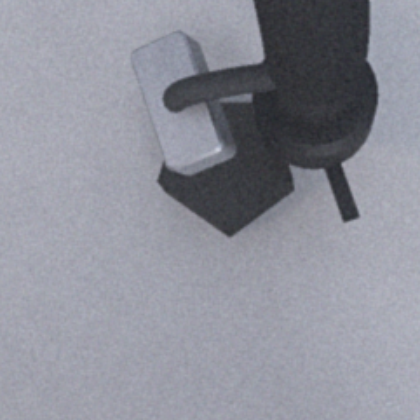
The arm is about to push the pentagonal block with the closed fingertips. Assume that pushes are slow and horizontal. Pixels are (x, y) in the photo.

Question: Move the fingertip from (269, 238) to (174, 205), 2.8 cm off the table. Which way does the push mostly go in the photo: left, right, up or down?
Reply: left

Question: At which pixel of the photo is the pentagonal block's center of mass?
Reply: (227, 164)

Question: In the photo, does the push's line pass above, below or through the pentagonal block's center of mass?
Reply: Below it

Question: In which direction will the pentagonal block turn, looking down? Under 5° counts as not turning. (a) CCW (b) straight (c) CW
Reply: c
